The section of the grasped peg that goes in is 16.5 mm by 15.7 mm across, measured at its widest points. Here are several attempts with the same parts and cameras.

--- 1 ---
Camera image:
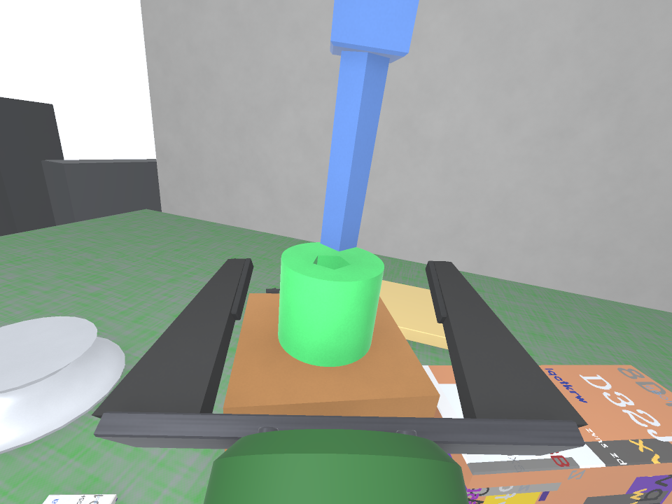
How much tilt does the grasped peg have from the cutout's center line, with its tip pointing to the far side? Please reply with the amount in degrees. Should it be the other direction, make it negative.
8.1
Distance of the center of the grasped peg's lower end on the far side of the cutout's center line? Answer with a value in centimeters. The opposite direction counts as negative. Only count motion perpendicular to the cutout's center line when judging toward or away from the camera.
0.09
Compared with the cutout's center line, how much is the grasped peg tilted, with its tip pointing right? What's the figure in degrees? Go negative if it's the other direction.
-1.5

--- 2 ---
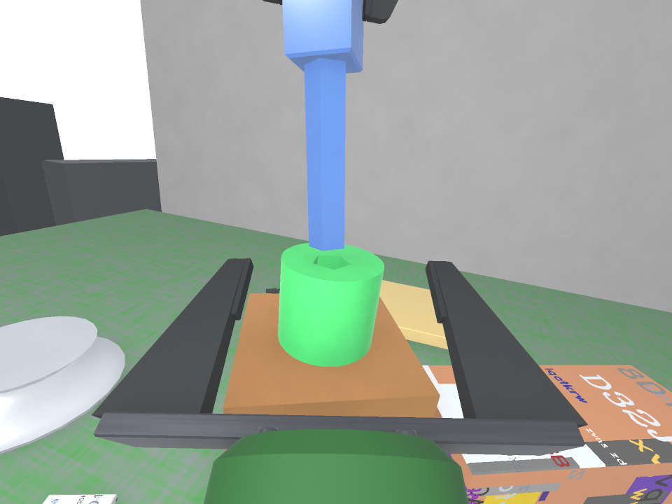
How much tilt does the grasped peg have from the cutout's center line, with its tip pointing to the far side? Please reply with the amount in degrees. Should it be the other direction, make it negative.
-4.1
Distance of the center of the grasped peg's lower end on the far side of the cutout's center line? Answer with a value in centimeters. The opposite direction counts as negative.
-0.09
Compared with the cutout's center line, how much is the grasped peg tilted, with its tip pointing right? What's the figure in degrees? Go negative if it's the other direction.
6.0

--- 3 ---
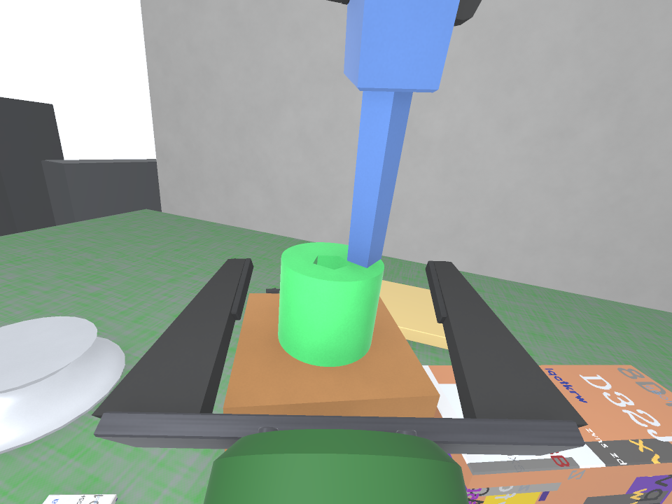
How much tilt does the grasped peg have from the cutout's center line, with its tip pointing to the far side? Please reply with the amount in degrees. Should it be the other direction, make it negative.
19.6
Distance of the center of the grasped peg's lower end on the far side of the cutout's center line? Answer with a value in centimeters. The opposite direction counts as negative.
0.50
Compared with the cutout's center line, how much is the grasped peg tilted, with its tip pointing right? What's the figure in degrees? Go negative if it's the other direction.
1.4

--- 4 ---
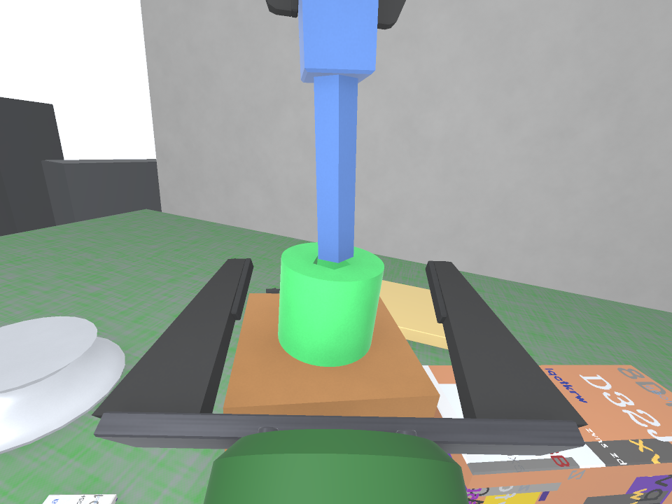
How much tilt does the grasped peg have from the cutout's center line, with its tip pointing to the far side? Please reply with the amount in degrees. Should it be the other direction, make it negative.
2.3
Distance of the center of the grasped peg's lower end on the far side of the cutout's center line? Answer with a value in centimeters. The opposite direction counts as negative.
0.16
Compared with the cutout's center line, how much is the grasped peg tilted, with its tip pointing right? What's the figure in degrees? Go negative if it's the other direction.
5.9

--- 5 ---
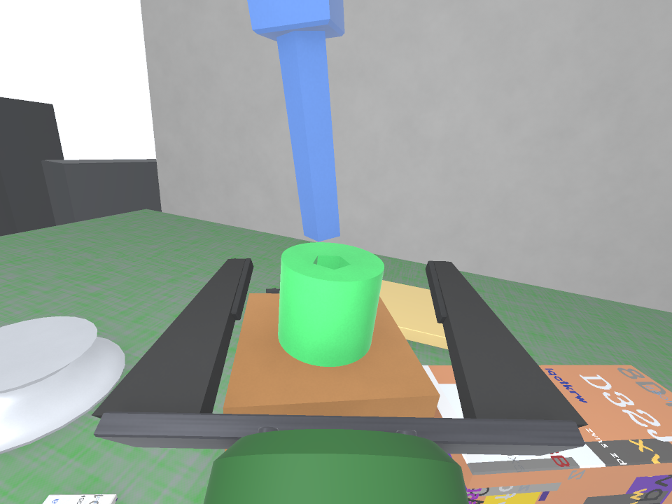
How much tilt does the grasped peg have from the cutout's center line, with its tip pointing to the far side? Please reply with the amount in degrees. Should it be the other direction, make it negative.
8.4
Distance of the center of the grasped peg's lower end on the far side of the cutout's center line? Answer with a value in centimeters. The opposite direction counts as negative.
-0.08
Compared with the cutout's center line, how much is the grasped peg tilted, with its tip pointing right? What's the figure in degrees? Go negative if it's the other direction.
10.1
